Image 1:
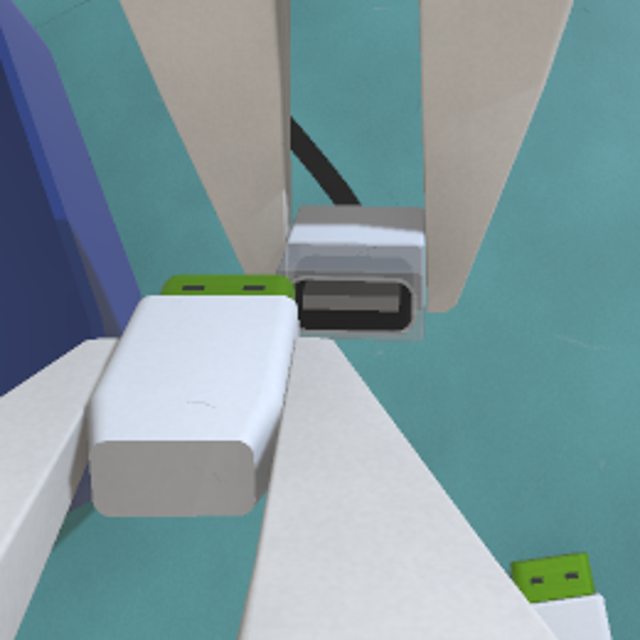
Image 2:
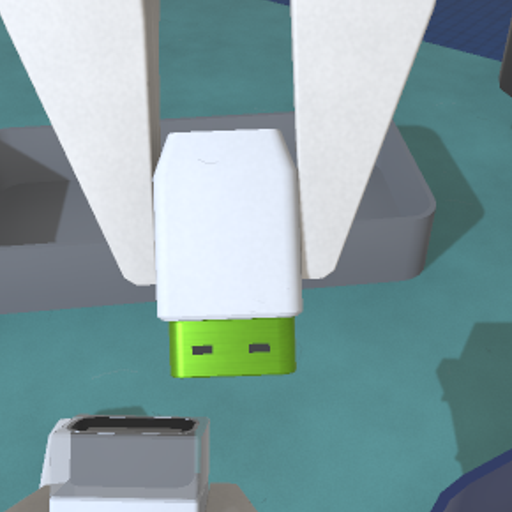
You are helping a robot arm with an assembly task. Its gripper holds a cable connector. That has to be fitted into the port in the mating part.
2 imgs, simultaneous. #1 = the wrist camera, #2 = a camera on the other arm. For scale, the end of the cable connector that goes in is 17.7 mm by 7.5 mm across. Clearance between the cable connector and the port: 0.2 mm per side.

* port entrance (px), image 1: (350, 305)
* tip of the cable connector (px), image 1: (229, 299)
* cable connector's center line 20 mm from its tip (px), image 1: (200, 391)
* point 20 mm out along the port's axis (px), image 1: (336, 386)
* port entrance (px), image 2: (134, 424)
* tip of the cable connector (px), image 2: (234, 372)
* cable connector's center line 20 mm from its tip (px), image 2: (229, 231)
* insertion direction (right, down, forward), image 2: [-0.02, 1.00, 0.00]
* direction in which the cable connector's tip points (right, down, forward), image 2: [0.04, 1.00, -0.03]
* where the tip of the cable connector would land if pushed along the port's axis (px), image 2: (233, 437)
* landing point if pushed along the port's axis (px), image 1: (243, 267)

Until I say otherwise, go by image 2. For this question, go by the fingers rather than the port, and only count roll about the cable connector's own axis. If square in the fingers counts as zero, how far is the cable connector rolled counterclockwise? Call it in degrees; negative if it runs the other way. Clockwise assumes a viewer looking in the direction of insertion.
0

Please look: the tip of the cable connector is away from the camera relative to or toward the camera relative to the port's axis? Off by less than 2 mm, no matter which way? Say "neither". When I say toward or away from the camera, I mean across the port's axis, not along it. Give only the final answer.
toward

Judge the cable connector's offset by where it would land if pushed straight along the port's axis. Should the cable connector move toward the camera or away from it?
away

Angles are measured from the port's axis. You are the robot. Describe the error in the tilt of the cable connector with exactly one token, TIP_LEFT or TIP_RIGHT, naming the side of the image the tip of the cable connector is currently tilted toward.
TIP_RIGHT

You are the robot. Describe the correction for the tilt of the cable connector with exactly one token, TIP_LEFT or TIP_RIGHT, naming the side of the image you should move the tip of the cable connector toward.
TIP_LEFT

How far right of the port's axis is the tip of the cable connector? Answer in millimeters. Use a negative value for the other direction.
14

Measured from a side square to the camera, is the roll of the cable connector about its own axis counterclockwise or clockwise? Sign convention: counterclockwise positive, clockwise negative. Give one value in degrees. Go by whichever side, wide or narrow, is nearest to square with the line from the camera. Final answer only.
-5

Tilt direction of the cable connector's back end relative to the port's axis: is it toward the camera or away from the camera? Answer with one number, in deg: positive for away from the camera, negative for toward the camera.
2

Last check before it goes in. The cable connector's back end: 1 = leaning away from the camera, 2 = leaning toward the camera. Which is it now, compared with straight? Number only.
1
